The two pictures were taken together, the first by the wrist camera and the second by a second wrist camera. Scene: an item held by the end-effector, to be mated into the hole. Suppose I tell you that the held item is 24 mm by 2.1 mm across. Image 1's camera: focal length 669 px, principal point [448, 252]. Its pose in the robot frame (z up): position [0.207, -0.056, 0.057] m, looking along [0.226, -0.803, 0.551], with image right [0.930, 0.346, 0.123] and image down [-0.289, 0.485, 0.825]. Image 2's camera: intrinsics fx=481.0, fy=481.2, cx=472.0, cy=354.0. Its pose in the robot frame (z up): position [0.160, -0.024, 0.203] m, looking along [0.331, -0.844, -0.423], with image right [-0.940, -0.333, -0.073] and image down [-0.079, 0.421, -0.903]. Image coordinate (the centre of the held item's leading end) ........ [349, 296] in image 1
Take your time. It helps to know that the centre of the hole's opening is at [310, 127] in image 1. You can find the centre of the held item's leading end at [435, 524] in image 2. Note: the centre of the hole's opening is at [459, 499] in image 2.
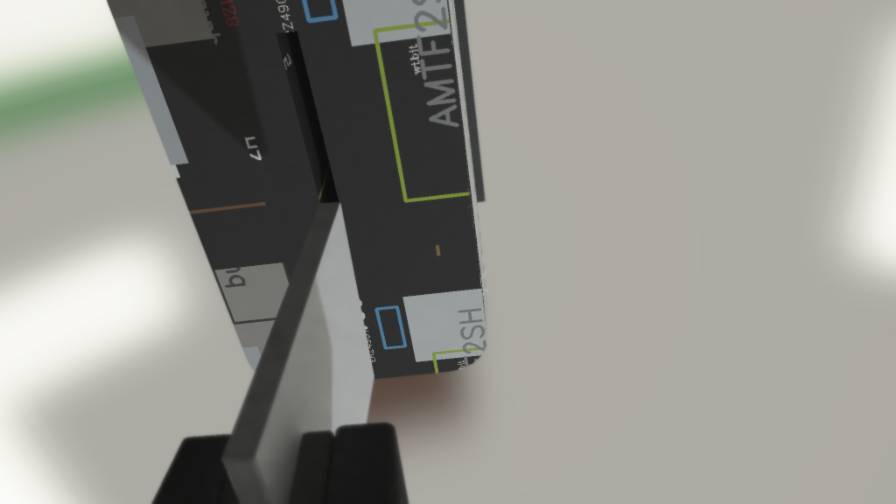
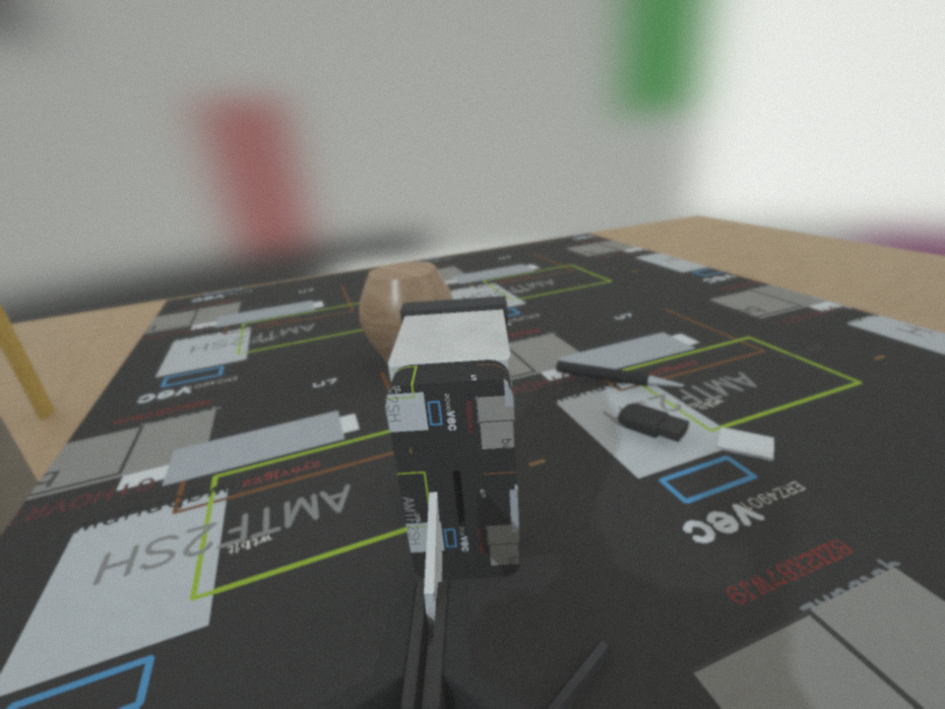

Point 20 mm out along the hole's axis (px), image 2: [457, 545]
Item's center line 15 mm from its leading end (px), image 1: [324, 395]
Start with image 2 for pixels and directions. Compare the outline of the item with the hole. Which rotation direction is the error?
Clockwise
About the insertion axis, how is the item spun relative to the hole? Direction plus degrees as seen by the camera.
CW 2°
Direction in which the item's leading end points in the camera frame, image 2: [-0.05, -0.42, 0.90]
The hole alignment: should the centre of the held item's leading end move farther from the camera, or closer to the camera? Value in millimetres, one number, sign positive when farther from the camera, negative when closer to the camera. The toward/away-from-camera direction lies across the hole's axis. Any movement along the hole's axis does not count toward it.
10.4
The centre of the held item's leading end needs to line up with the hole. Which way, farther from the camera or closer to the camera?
Farther
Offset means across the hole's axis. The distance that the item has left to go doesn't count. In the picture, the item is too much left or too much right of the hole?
Too much left
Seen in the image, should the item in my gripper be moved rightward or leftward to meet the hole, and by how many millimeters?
Rightward, 6.8 mm
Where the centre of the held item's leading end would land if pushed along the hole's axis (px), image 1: [367, 197]
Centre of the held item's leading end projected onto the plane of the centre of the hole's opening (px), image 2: [440, 474]
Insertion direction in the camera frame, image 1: [-0.01, -0.55, 0.83]
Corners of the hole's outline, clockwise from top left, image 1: [275, 33], [297, 30], [340, 207], [322, 209]
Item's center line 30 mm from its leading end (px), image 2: [432, 620]
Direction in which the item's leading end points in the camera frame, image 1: [0.03, -0.55, 0.83]
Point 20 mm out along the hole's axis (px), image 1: [280, 203]
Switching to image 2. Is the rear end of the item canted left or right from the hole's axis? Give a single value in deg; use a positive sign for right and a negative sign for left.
3
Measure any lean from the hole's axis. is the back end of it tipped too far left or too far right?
right
